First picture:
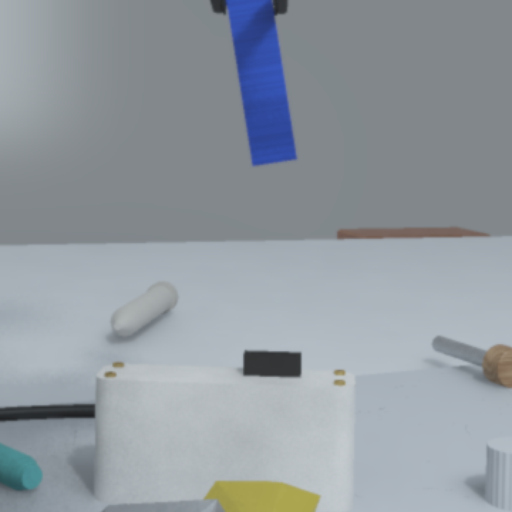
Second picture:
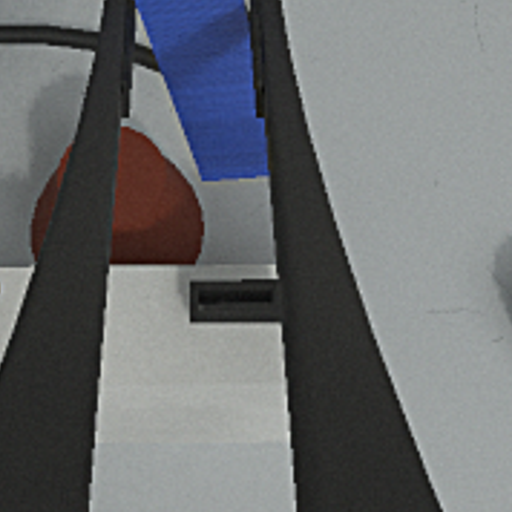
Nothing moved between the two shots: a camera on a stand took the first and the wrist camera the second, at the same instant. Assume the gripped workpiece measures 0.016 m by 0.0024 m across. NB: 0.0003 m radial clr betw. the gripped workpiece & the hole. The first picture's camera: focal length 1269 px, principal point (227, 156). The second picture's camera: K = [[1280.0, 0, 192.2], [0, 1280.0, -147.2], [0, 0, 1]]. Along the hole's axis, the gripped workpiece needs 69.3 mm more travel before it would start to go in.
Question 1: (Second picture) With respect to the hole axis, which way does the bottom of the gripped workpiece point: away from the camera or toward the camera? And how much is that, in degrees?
Away, 1°
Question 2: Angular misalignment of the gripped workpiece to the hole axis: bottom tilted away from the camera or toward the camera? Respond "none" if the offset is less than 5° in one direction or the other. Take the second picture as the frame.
none
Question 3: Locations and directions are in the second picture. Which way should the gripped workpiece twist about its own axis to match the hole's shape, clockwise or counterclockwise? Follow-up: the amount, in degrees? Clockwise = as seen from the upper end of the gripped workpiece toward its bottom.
0°
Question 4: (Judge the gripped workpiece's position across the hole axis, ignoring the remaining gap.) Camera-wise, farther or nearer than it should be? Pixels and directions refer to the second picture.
Nearer
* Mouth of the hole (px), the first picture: (272, 353)
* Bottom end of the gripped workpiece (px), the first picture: (274, 162)
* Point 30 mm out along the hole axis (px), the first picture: (274, 270)
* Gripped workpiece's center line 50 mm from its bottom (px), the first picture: (253, 24)
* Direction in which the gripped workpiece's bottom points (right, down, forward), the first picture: [0.16, 0.99, 0.03]
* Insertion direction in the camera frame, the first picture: [-0.02, 1.00, 0.05]
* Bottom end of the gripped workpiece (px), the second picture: (244, 172)
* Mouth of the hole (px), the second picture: (235, 294)
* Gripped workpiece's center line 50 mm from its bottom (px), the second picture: (200, 30)
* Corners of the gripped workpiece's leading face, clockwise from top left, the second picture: (202, 170), (287, 163), (288, 175), (202, 182)
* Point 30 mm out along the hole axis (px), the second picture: (239, 240)
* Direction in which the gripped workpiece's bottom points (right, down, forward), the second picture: [0.17, 0.64, 0.75]
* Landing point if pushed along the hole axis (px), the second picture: (235, 312)
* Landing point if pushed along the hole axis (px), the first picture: (271, 355)
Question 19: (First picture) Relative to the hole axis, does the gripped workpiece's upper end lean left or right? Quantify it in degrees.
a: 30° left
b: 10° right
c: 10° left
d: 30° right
c
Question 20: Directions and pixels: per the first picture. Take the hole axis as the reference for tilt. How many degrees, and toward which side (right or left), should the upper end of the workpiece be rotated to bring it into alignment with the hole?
10° to the right
